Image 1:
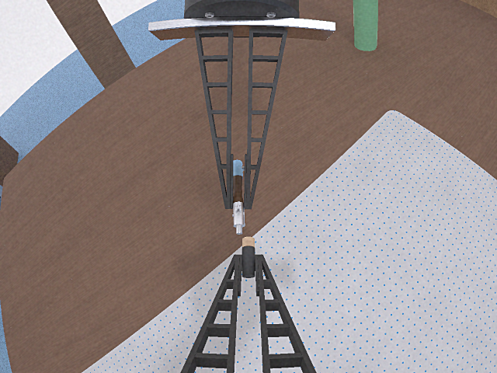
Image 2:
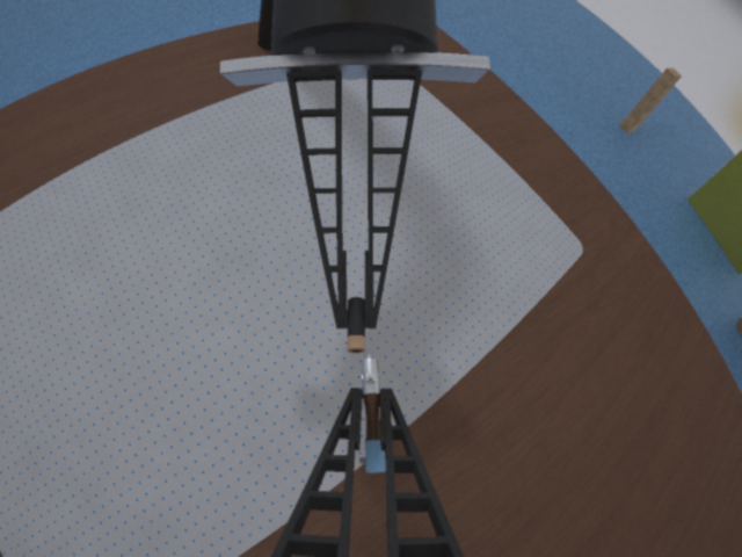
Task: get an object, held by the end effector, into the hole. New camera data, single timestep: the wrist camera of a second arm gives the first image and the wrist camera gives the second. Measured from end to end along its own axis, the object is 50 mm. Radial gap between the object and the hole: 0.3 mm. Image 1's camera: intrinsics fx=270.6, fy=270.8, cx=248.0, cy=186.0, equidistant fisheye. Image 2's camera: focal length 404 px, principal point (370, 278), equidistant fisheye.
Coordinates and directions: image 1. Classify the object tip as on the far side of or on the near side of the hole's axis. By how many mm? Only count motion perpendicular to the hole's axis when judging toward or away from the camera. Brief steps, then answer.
Image 1: tip at (239, 233), hole at (248, 238)
Image 2: tip at (368, 350), hole at (356, 351)
Let g be the gap along the axis, d the offset away from image 1's camera, and s the offset to the right in image 1
s ≈ -5.5 mm
In image 1 it looks 3.0 mm out along the axis: 0.93 g - 0.36 d - 0.01 s = 3.0
In image 2 it looks -0.4 mm out along the axis: 0.95 g + 0.3 d + 0.02 s = -0.4
Solving: g = 1.3 mm, d = -4.9 mm
=> Near side, 4.9 mm

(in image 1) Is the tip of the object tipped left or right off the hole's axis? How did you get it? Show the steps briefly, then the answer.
Tip at (239, 233)
50 mm back along its center line: (236, 162)
If it were straight, that would be at (240, 166)
The difference has a component of 3.7 px left
At about 1.46 px/mm, that's 3.7 / 1.46 = 2.5 mm
Its rear end leans asin(2.5 / 50) = 3° that way, so its tip points right
=> Right
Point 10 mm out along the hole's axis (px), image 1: (248, 223)
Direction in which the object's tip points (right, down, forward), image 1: [0.05, 0.88, -0.46]
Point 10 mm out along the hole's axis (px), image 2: (356, 373)
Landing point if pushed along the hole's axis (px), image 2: (368, 347)
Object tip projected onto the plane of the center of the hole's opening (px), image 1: (239, 235)

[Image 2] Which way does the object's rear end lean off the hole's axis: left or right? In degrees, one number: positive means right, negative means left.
3
